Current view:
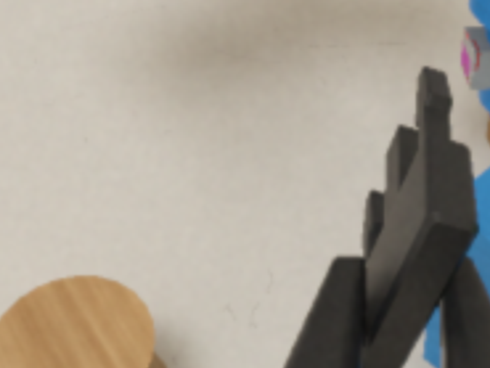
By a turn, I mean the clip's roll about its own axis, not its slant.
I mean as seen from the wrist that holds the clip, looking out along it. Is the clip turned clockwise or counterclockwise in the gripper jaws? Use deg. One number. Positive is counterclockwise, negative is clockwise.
-20

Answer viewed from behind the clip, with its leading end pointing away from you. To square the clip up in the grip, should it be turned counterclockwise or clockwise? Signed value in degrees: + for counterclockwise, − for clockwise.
20

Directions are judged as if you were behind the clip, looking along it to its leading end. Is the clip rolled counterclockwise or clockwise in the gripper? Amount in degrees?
20° clockwise
